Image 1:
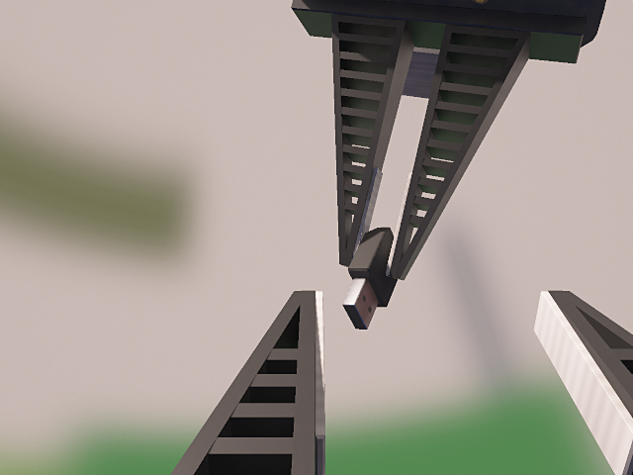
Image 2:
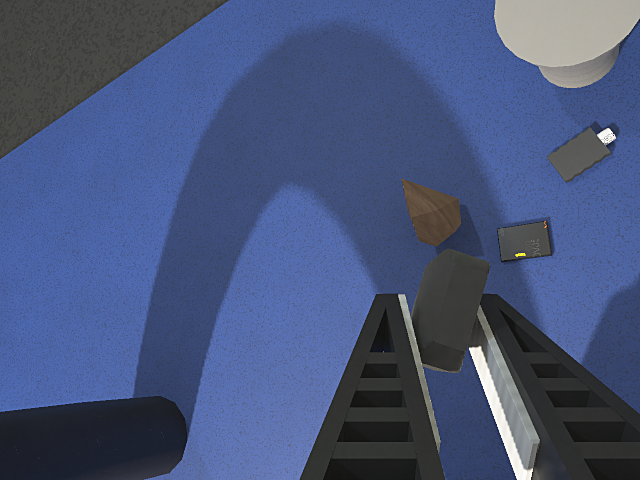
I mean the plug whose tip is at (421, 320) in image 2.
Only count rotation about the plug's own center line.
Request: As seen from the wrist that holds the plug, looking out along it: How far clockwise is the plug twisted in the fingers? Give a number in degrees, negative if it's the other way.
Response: 19

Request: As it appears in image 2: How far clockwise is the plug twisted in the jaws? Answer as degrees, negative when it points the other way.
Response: 19

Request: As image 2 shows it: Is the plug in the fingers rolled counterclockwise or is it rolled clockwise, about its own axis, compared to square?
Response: clockwise
